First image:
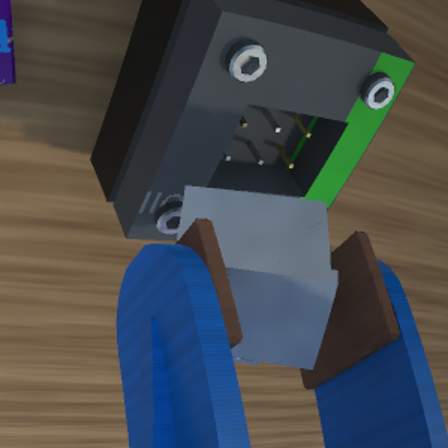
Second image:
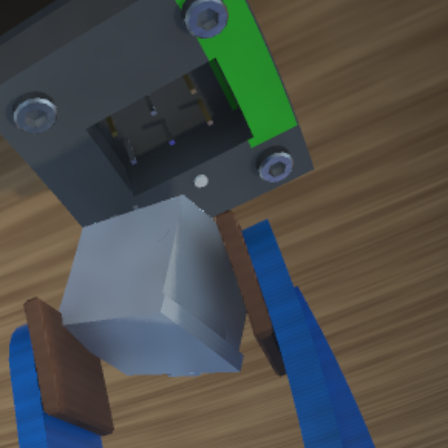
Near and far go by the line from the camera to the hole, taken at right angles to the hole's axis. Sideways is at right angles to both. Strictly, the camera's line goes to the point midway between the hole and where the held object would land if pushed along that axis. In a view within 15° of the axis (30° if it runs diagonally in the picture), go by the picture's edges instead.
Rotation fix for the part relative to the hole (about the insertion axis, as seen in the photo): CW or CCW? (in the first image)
CW
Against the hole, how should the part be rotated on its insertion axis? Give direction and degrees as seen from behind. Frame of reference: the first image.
Clockwise 22°
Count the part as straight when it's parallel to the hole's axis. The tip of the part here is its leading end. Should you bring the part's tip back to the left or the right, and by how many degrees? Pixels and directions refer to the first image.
The left, 18°
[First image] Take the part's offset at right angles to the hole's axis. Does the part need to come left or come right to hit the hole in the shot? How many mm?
Right, 9.3 mm
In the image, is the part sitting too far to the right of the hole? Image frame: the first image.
No
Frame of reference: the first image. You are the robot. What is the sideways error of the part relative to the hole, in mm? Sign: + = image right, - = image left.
-9.3 mm
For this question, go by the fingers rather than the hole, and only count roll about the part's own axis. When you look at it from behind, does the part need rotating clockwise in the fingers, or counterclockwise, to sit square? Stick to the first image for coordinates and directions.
clockwise
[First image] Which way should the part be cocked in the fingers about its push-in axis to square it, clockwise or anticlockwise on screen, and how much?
clockwise, 22°
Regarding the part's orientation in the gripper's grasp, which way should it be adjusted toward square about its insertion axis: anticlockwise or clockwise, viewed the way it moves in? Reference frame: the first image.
Clockwise
